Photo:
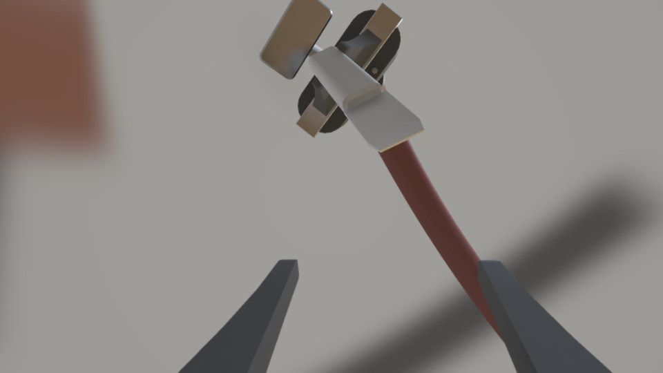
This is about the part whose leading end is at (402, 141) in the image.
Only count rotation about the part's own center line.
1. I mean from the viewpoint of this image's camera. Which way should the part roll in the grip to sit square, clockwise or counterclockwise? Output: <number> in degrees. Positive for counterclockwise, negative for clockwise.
31
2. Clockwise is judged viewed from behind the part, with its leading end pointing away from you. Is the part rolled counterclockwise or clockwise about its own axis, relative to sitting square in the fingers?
Counterclockwise
